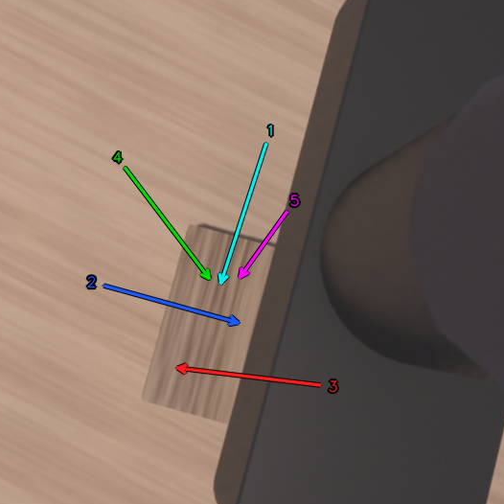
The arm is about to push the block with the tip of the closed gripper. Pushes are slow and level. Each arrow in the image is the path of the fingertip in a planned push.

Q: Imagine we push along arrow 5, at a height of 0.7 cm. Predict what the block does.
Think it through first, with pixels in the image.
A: The push goes from (286, 211) to (240, 276).
In the image, it goes mostly down.
The center of mass is at (207, 323).
The push's line passes through the center of mass.
Pushing down, through the center of mass, slides it with almost no turn.
Answer: It slides along with almost no turn.
